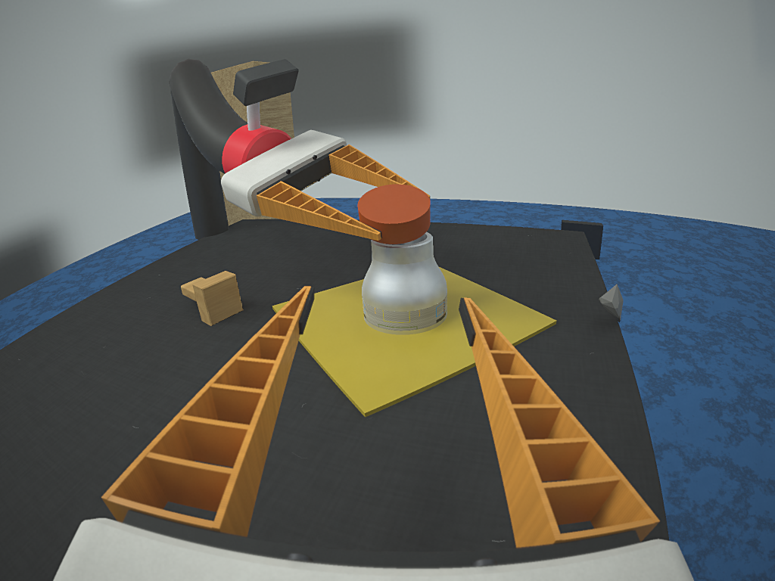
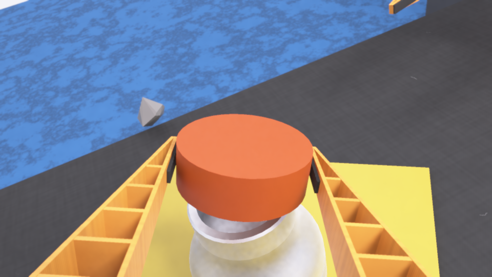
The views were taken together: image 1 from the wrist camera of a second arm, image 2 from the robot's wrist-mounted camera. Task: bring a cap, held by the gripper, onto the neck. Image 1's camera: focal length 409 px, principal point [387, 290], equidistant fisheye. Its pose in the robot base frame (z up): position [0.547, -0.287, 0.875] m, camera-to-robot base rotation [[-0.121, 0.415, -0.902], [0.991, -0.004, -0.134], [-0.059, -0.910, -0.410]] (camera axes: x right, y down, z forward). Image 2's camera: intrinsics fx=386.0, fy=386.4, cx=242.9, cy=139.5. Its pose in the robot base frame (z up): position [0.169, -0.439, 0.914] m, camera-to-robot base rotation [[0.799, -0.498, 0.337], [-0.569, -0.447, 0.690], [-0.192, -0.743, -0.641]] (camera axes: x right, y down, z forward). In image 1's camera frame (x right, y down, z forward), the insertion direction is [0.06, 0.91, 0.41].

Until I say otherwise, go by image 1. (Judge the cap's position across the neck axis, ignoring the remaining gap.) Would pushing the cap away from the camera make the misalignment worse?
No

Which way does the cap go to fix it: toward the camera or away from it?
Away from the camera, 1 mm.

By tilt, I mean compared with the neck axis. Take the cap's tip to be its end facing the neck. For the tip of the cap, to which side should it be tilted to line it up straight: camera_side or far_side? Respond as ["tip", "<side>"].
["tip", "camera_side"]

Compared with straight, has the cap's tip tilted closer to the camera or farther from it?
Farther from the camera.

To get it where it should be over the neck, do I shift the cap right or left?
right

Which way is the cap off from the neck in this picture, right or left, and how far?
Left, 5 mm
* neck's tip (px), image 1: [401, 237]
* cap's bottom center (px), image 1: [395, 222]
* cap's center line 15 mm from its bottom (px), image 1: [394, 207]
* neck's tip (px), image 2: [238, 195]
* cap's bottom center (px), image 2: [241, 180]
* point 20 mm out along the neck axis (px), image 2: [230, 166]
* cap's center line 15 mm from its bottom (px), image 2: [244, 151]
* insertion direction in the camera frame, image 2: [0.19, 0.74, 0.64]
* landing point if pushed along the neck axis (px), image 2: [246, 199]
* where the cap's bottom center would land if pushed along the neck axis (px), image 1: [395, 237]

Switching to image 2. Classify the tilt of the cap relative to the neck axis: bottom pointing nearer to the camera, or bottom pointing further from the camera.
nearer

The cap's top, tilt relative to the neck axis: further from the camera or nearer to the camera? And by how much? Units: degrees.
10.4° further
